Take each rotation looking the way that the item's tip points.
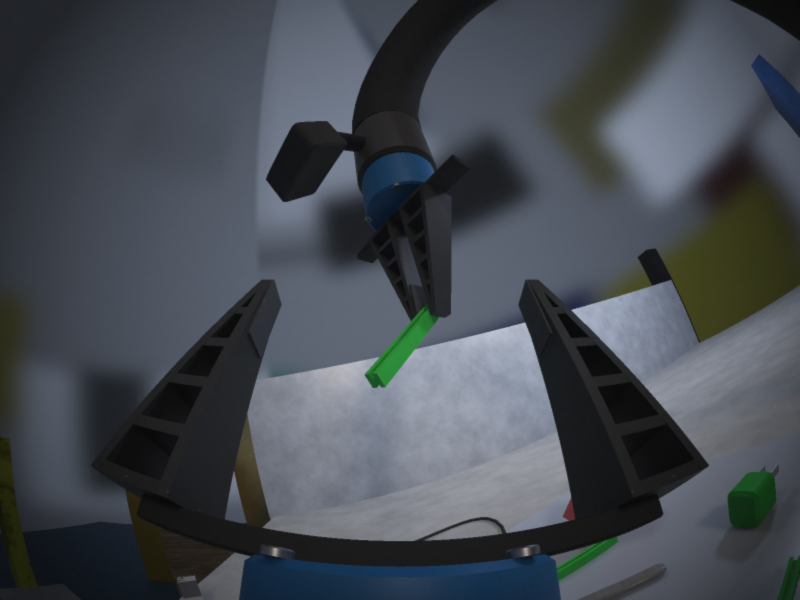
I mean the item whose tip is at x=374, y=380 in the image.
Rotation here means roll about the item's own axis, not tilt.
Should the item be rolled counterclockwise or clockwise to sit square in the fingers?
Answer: Clockwise
